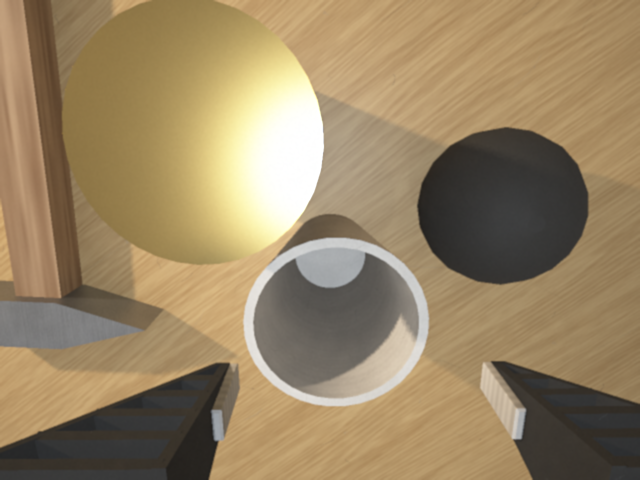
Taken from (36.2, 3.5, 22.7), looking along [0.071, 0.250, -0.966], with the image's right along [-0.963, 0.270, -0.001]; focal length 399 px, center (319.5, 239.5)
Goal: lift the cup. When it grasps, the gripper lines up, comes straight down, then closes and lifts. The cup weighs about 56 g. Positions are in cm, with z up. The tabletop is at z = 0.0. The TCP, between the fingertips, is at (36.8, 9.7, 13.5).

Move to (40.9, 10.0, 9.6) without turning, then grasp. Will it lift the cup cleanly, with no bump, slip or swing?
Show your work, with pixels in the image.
Open fingertips: (156, 346) and (329, 345)
Their height above the table: 9.6 cm
Way in: clear.
Between the pads: nothing. They close 0.3 cm short of it.
Answer: No
